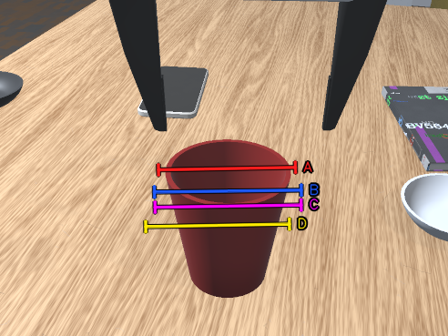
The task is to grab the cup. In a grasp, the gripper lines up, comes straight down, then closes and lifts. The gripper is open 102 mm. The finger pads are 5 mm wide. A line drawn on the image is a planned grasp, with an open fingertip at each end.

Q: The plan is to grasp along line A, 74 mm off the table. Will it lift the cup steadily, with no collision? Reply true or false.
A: false
